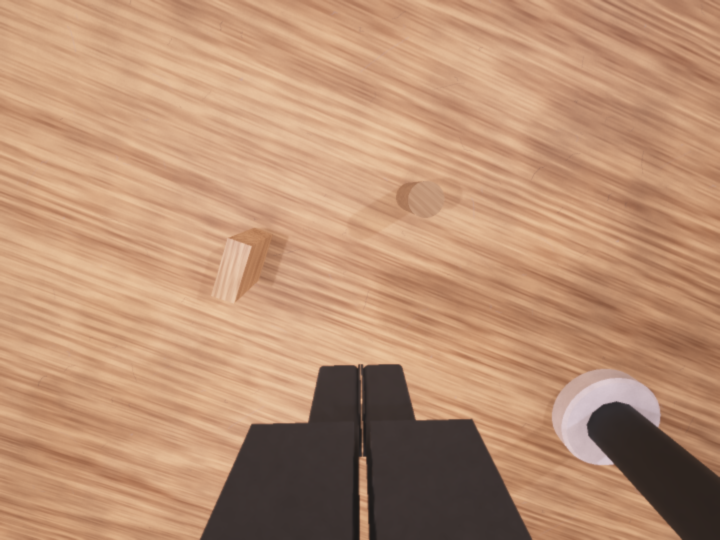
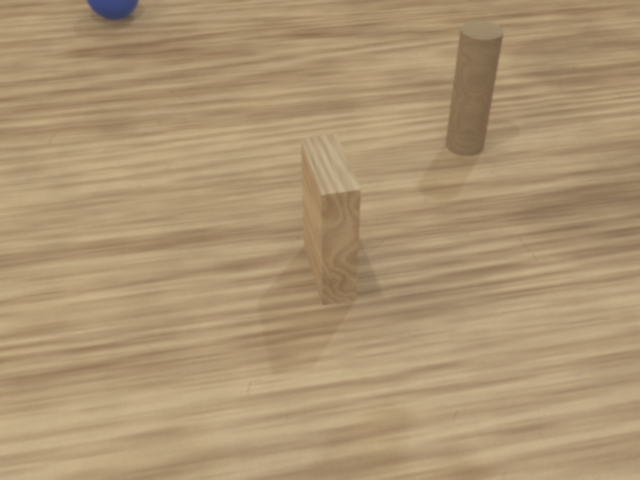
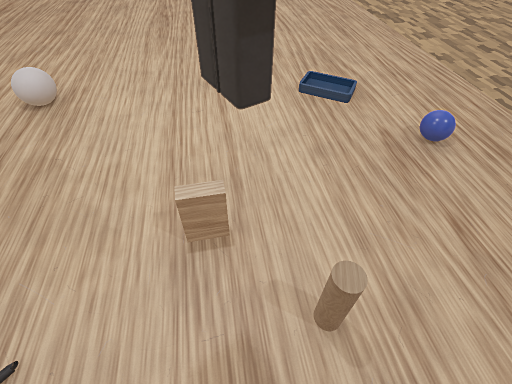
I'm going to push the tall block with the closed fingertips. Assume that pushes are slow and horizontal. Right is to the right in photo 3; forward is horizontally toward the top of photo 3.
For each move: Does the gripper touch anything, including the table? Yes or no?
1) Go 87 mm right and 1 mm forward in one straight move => No
